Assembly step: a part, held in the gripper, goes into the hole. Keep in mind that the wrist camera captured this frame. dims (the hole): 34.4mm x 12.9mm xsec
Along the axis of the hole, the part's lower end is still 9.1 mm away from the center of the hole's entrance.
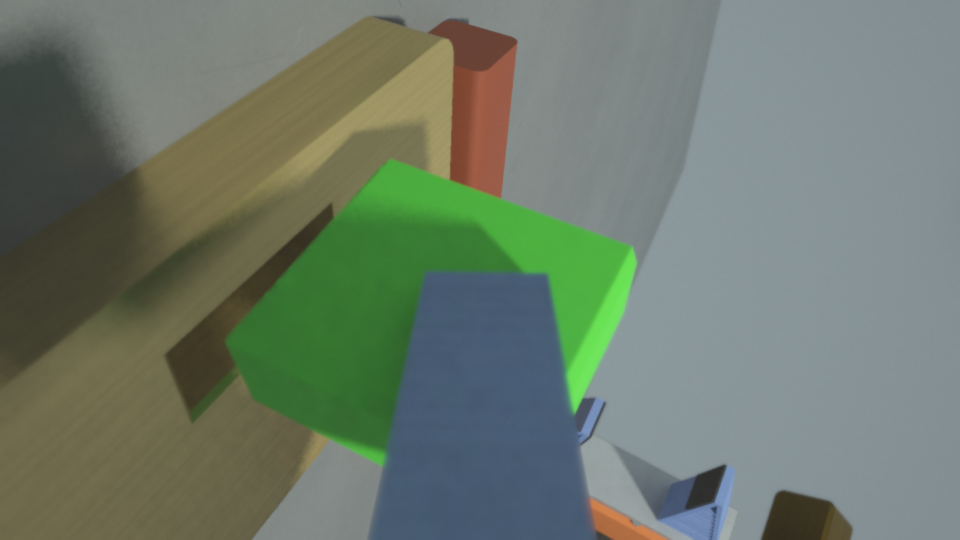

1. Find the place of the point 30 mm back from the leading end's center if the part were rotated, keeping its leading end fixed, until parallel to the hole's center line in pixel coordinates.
[525, 359]

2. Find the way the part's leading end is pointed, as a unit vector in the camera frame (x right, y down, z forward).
[-0.89, -0.35, 0.29]

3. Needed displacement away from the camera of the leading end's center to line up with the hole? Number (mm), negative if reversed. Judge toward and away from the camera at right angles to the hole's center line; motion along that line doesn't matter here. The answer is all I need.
8.2

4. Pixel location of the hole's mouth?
[271, 301]

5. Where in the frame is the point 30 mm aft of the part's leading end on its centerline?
[525, 359]

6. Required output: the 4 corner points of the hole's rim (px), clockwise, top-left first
[171, 354], [337, 202], [343, 262], [195, 414]

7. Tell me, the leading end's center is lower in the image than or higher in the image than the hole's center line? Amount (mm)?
higher, 6.6 mm

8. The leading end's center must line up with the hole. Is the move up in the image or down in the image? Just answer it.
down

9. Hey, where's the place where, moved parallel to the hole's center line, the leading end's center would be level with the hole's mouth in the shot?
[262, 245]

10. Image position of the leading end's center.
[318, 269]

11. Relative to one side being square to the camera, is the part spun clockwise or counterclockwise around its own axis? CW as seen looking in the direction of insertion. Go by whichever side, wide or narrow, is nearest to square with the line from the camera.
clockwise

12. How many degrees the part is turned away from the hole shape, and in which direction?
7° counterclockwise
